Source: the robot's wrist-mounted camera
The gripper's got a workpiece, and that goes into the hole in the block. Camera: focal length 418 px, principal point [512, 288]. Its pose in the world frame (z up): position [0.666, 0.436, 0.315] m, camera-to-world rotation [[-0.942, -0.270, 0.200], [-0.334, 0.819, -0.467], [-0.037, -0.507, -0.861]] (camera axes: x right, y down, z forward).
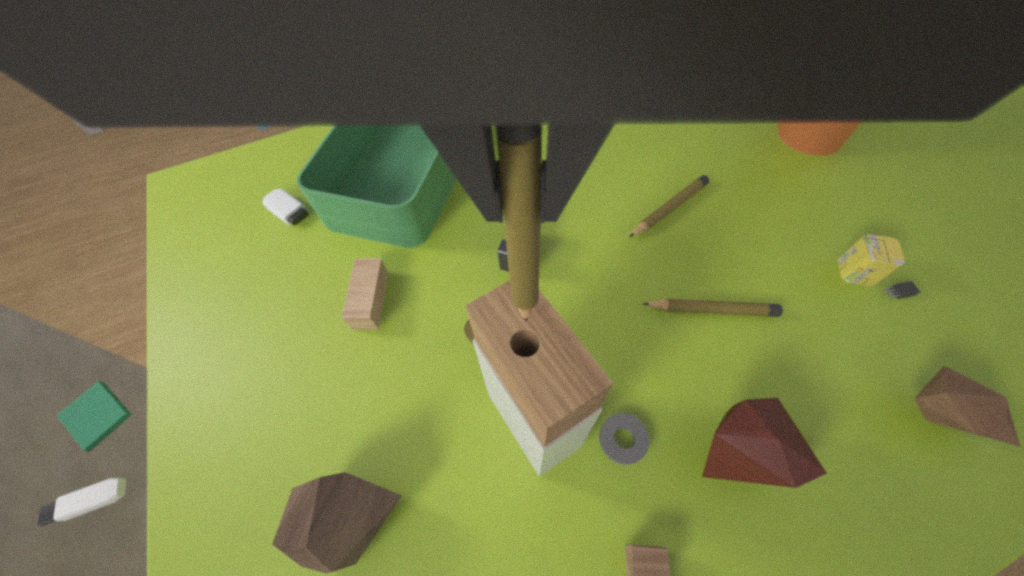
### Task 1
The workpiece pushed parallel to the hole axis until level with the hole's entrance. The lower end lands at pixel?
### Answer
[526, 325]
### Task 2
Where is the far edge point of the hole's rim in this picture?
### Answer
[525, 329]
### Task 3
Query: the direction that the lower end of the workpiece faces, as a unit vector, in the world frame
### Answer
[-0.01, 0.00, -1.00]
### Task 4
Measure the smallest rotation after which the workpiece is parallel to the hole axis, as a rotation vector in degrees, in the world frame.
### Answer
[0, -1, 0]
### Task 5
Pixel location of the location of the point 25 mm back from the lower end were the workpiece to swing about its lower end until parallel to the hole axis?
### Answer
[525, 291]
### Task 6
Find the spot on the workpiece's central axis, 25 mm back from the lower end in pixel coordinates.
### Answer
[524, 290]
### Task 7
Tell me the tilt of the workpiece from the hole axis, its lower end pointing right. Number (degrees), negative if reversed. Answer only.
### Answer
0
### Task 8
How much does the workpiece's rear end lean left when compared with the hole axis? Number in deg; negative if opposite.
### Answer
0
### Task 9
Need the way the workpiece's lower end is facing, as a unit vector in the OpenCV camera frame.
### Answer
[0.04, 0.51, 0.86]
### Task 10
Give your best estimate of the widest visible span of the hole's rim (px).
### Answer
30
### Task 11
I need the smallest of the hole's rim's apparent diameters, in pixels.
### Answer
27
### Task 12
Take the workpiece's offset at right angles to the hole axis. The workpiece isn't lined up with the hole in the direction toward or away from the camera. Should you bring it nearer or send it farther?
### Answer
Nearer
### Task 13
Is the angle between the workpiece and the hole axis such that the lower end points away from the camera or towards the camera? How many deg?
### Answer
0°
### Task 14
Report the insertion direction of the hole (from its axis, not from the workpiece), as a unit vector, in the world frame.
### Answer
[0.00, 0.00, -1.00]
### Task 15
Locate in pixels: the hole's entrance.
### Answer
[525, 342]
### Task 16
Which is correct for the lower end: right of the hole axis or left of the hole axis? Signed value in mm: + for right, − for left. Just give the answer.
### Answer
0.5
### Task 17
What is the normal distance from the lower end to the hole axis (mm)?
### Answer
8.2
